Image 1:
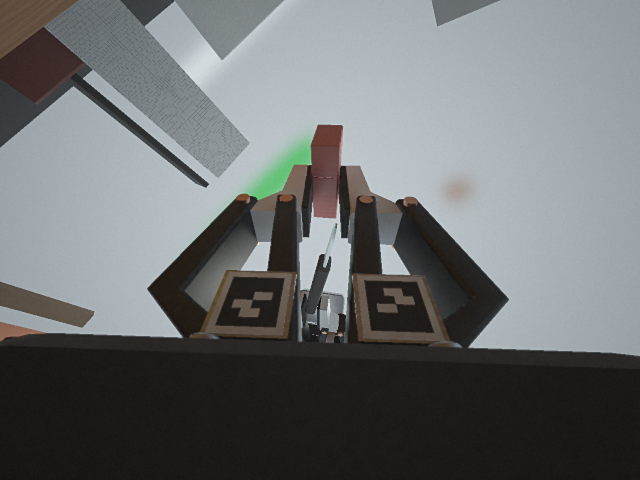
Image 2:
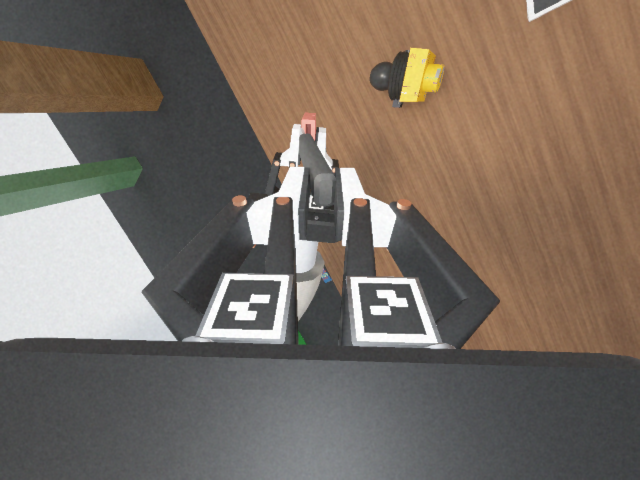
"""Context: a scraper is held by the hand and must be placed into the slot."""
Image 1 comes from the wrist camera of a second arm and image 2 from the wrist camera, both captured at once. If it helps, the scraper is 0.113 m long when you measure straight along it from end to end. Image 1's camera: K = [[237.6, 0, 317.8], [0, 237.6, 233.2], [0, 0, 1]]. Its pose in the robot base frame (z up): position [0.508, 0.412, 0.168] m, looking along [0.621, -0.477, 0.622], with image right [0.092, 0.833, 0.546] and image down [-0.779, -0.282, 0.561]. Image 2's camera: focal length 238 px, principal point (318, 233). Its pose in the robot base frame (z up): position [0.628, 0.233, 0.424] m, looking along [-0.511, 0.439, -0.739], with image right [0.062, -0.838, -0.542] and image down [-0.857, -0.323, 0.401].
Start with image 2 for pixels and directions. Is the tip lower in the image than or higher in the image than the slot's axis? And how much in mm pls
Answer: 3.4 mm higher
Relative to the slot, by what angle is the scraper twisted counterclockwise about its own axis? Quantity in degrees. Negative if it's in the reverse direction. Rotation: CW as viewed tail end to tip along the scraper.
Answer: 0
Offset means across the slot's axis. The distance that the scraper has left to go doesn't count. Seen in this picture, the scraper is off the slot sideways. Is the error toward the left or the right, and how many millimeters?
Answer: Toward the left, 5.2 mm
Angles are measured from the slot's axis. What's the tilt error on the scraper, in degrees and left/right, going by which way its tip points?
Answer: 10° left
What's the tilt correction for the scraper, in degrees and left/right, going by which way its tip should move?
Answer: 10° right
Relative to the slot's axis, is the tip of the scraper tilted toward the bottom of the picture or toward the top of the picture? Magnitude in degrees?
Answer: 0°
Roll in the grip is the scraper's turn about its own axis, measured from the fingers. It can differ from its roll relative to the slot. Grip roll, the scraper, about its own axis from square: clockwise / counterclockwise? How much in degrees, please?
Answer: 0°
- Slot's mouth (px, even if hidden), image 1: (327, 205)
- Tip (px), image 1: (336, 225)
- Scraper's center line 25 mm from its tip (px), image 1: (328, 251)
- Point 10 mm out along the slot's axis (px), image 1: (326, 219)
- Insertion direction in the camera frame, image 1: [-0.02, -0.68, -0.73]
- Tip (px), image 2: (300, 132)
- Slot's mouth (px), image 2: (308, 132)
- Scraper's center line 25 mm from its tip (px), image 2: (303, 140)
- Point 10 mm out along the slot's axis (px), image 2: (307, 134)
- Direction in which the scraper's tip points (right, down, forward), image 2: [-0.15, -0.57, 0.81]
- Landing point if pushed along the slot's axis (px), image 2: (302, 127)
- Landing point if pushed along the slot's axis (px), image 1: (337, 201)
